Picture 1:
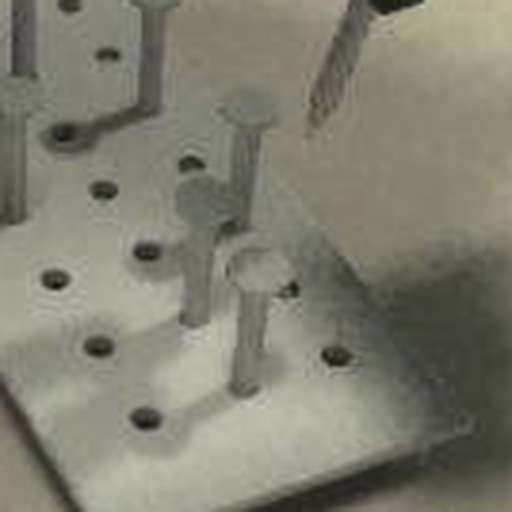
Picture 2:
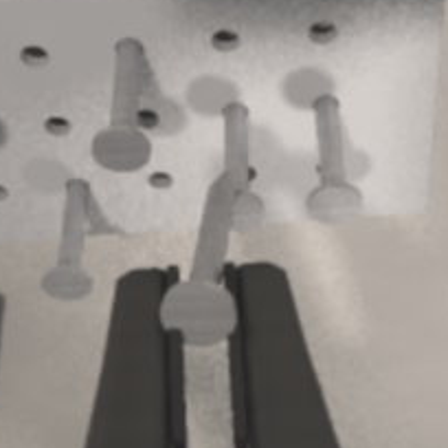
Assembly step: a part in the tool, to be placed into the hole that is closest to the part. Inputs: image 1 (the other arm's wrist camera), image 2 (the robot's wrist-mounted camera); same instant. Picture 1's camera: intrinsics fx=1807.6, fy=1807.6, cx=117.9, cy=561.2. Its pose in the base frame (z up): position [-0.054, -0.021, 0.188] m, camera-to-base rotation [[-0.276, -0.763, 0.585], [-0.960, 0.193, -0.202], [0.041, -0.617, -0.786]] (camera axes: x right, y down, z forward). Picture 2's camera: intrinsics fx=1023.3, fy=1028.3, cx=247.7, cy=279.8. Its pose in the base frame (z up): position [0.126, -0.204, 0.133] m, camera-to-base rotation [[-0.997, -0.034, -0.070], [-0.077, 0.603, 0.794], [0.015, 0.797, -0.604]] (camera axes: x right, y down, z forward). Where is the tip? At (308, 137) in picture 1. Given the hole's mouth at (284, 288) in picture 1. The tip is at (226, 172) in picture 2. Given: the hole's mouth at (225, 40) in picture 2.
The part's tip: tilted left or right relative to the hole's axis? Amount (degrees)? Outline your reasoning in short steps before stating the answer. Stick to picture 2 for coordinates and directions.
Tip at (226, 172)
30 mm back along its center line: (200, 302)
If it were straight, that would be at (226, 361)
The difference has a component of 24.8 px left
At about 8.8 px/mm, that's 24.8 / 8.8 = 2.8 mm
Its tail end leans asin(2.8 / 30) = 5° that way, so its tip points right
So: right, 5°
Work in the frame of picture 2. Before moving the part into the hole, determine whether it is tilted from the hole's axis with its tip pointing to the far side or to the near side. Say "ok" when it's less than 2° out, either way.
far side
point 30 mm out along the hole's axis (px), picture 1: (311, 117)
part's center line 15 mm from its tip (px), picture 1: (351, 33)
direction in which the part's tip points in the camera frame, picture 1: [-0.30, 0.73, 0.62]
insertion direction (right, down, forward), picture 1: [-0.04, 0.62, 0.79]
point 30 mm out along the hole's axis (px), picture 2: (226, 190)
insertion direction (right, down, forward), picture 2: [-0.02, -0.80, 0.60]
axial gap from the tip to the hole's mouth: 26.8 mm
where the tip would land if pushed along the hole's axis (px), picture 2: (225, 40)
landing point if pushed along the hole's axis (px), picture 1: (284, 288)
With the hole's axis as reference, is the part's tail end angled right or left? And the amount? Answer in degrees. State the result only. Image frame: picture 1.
right, 13°
